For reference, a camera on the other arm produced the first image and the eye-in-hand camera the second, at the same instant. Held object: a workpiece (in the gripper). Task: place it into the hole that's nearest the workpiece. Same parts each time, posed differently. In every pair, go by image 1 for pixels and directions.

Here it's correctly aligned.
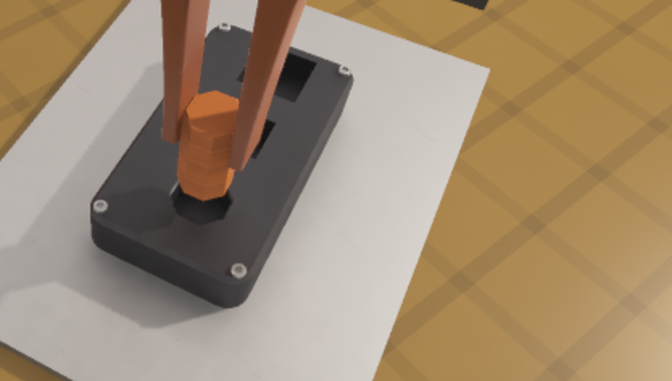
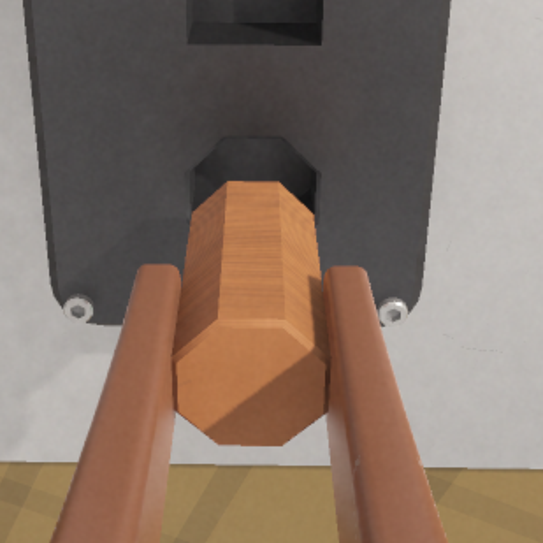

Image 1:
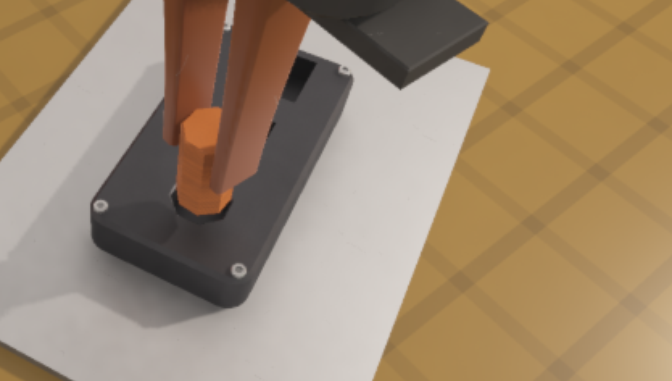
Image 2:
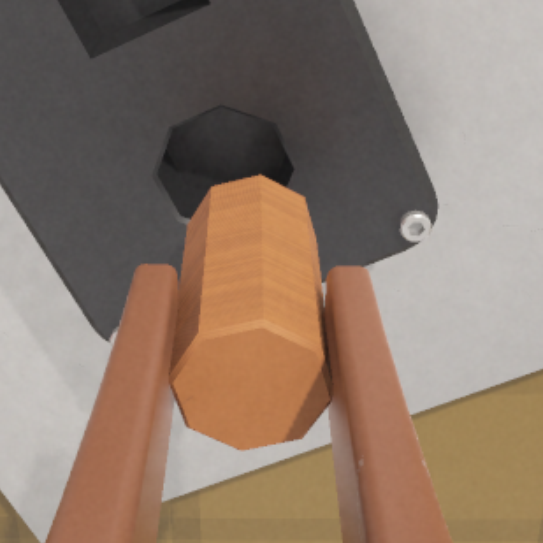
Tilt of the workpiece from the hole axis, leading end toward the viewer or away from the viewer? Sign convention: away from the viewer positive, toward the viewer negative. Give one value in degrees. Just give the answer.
1

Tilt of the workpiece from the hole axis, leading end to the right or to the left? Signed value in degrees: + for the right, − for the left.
1

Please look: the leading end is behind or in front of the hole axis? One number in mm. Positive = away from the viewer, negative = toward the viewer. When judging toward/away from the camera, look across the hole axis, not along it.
-6.2

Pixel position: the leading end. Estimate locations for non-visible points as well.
[203, 193]

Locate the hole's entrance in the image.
[201, 197]

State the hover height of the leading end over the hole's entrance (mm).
11.7 mm

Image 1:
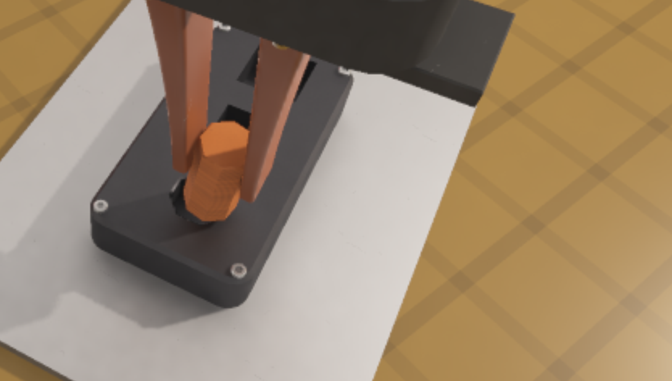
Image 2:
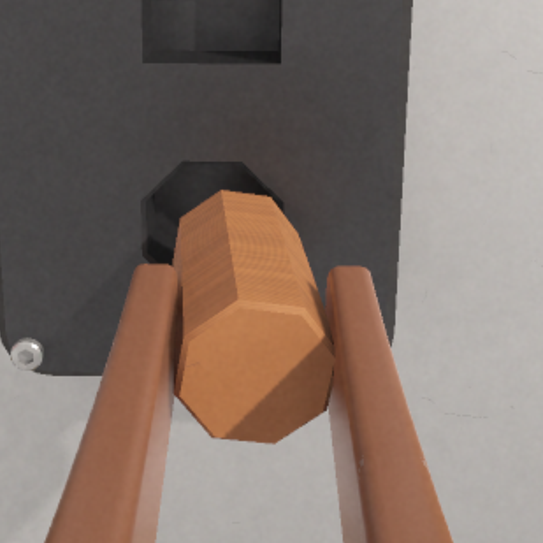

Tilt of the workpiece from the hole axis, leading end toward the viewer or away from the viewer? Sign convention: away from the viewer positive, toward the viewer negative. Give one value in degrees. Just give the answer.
4

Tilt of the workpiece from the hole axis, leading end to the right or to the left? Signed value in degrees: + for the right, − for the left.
-4

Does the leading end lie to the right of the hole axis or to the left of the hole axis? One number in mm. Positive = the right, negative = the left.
3.2

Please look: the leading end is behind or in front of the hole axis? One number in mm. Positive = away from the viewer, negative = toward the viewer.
-2.6

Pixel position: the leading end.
[209, 199]

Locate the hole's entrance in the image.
[201, 197]

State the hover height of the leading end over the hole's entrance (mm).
3.5 mm

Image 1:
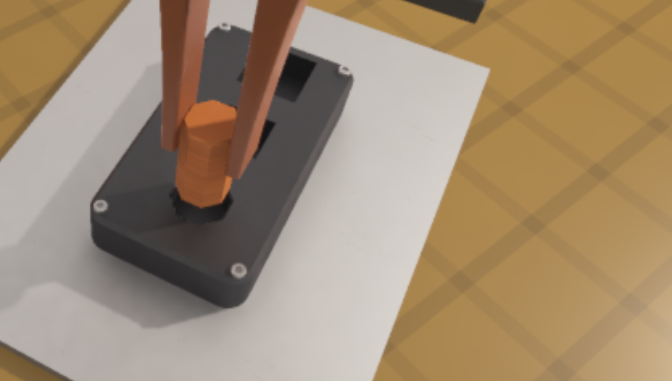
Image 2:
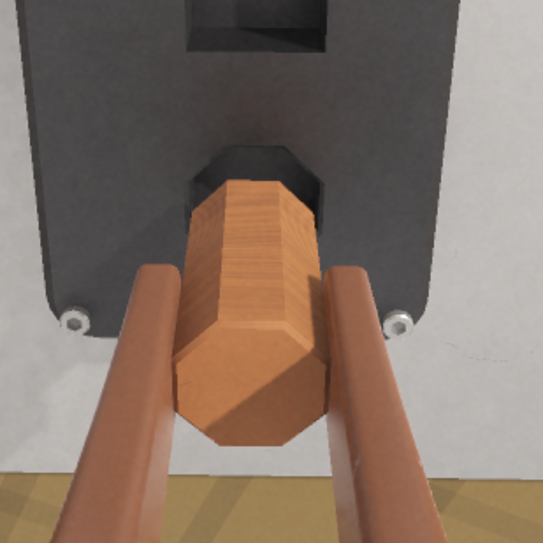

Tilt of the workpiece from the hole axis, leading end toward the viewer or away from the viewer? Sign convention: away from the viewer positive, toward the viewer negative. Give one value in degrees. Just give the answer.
0

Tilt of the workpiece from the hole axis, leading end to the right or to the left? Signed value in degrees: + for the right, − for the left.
0

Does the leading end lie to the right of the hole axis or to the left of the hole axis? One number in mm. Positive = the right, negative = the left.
-0.3

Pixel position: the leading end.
[202, 186]

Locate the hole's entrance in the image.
[201, 197]

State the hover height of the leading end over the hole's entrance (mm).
7.4 mm
